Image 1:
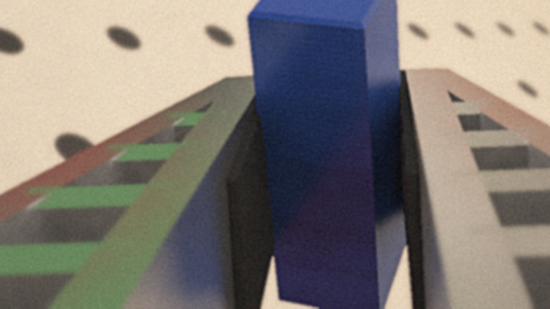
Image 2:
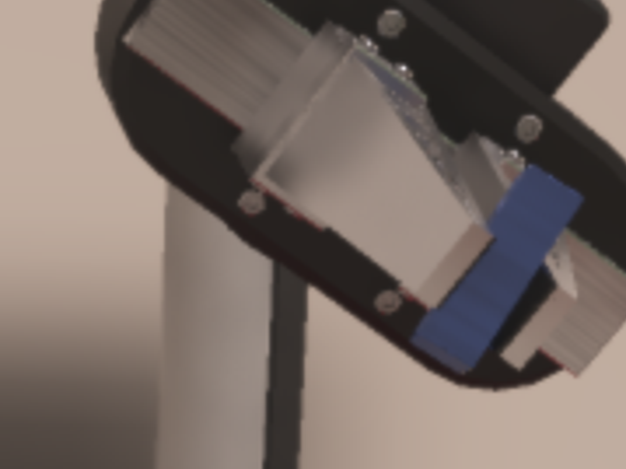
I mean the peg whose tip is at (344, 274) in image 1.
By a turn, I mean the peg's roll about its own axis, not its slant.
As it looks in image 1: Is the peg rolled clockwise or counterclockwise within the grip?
clockwise
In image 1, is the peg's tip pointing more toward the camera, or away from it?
away
